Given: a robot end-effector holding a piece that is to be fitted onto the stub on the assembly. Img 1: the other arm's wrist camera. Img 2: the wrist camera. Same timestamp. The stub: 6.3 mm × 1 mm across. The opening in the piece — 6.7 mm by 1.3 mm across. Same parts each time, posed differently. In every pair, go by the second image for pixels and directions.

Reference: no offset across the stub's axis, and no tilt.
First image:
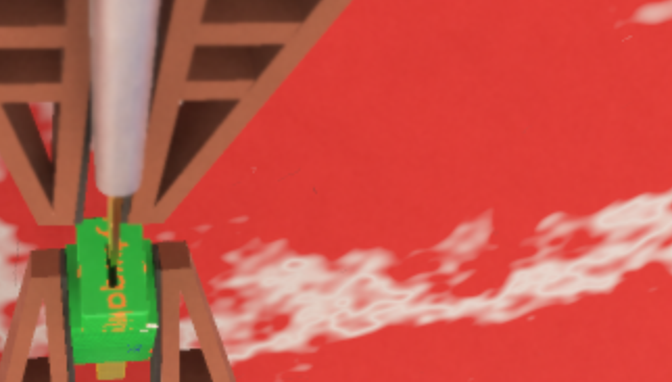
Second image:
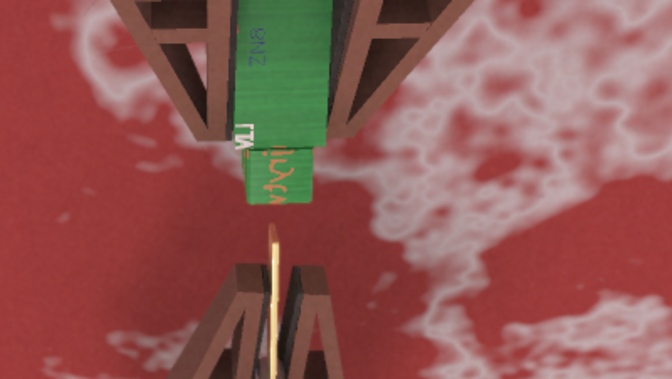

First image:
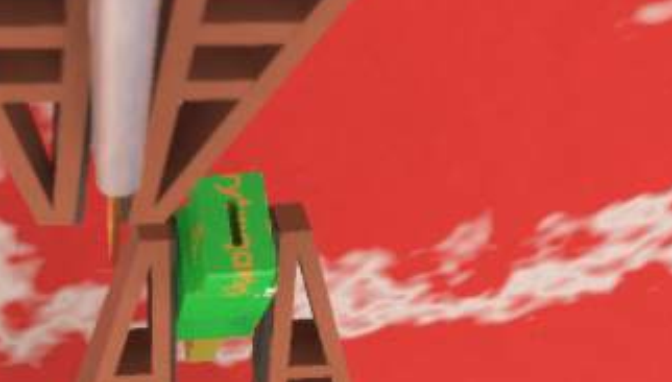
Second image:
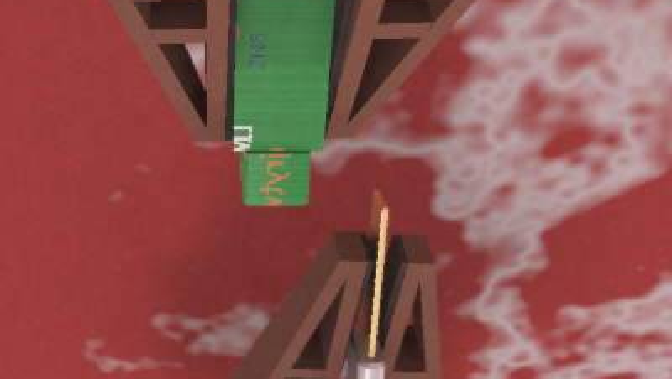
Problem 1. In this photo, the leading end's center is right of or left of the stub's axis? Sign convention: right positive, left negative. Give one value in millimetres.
-16.5
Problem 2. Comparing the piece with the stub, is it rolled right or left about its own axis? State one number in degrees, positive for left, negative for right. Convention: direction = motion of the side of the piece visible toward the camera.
1
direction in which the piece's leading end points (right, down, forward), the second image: [0.00, 0.89, 0.46]

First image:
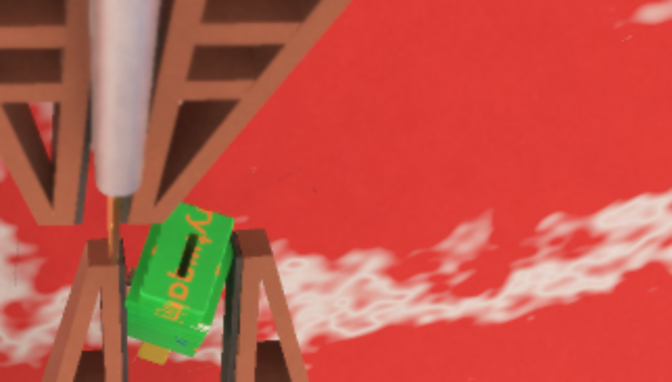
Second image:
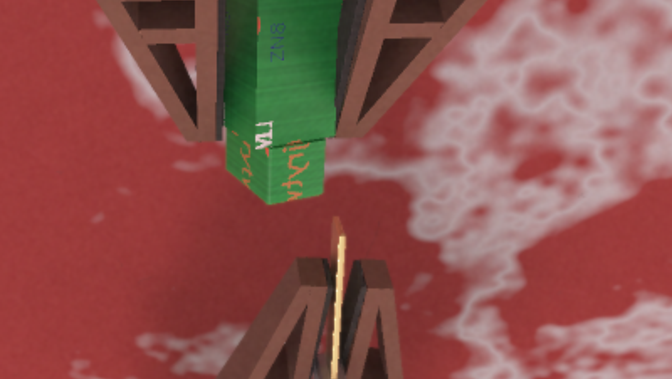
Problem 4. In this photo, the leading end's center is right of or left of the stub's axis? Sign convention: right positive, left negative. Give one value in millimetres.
-10.4
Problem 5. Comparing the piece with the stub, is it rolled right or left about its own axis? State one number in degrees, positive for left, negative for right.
-22
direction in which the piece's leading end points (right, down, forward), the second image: [0.01, 0.93, 0.37]

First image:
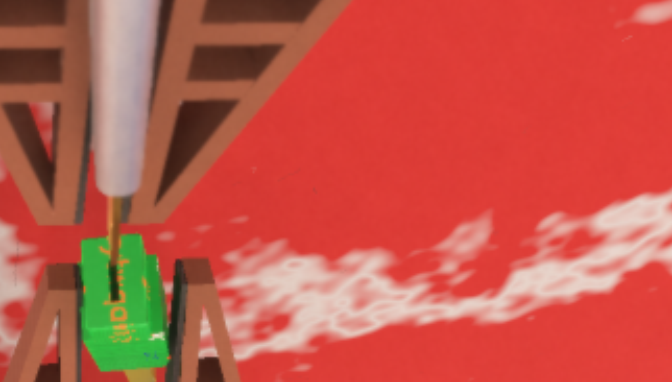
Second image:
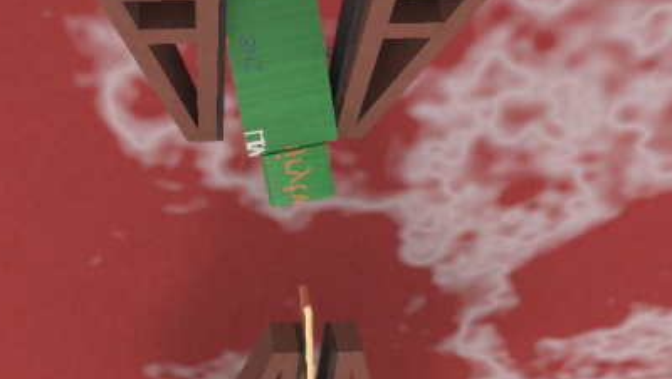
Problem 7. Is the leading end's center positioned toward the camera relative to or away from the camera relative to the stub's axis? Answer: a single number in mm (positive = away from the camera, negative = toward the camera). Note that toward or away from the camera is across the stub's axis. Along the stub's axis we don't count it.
1.2
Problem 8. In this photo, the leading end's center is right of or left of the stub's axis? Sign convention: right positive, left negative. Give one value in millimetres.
-0.7
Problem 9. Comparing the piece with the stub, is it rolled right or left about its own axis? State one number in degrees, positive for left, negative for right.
0
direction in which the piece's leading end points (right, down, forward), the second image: [0.20, 0.88, 0.42]

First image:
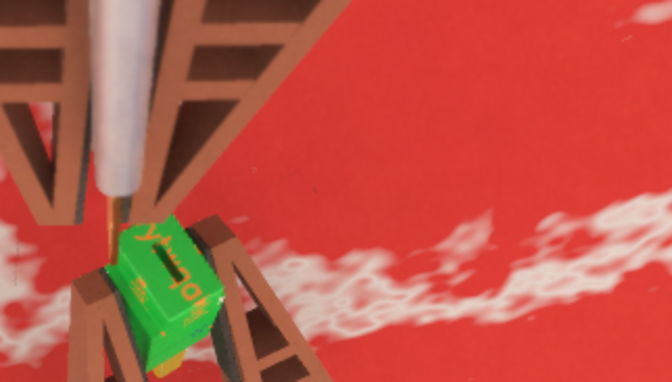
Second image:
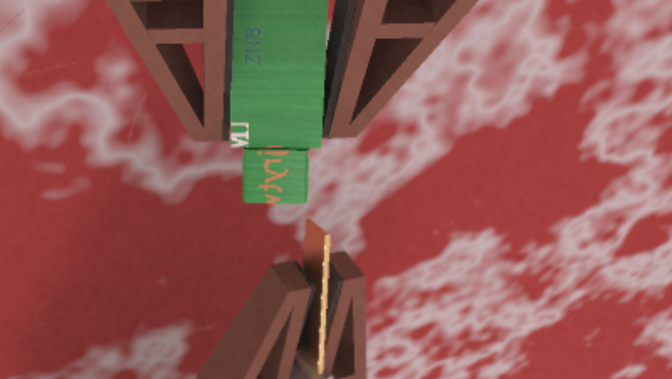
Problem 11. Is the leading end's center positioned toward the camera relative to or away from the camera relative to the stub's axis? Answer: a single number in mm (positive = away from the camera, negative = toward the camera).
-3.9
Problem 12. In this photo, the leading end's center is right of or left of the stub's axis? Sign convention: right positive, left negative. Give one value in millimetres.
-6.9
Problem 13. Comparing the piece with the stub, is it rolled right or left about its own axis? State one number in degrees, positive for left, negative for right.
28
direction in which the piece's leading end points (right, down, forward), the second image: [0.02, 0.91, 0.42]
